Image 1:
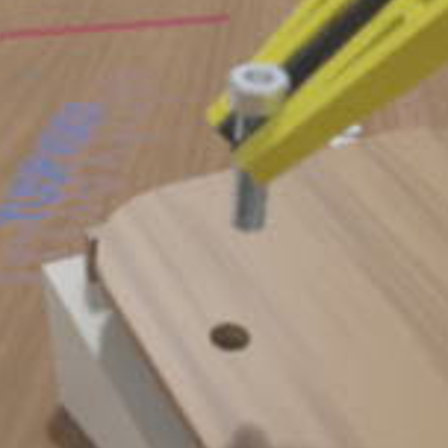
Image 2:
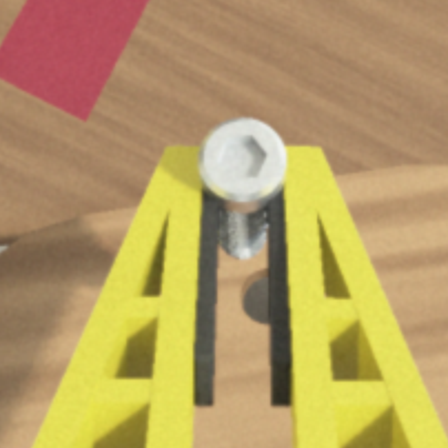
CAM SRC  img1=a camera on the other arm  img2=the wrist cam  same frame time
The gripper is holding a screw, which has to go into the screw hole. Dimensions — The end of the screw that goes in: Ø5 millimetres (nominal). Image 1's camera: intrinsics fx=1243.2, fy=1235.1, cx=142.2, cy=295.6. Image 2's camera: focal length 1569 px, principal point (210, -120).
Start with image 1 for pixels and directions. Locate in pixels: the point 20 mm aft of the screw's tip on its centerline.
(257, 95)
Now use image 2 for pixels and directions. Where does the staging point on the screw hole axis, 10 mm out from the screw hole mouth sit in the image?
(261, 271)
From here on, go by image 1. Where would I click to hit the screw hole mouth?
(229, 337)
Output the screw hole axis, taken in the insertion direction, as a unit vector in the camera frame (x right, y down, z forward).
[-0.04, 0.73, 0.68]
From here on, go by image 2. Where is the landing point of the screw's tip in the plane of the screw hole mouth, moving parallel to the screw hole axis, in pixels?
(259, 297)
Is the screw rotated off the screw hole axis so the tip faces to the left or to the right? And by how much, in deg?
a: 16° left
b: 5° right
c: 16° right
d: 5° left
d
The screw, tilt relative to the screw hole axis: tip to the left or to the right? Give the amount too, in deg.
Left, 5°
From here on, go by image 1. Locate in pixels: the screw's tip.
(247, 224)
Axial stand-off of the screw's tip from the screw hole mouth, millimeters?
22.7 mm
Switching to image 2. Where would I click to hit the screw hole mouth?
(268, 296)
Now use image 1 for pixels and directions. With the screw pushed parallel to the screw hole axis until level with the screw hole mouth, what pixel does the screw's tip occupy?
(232, 341)
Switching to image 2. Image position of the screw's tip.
(242, 236)
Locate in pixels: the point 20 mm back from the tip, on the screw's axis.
(242, 167)
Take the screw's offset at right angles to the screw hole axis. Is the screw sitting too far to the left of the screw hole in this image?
Yes
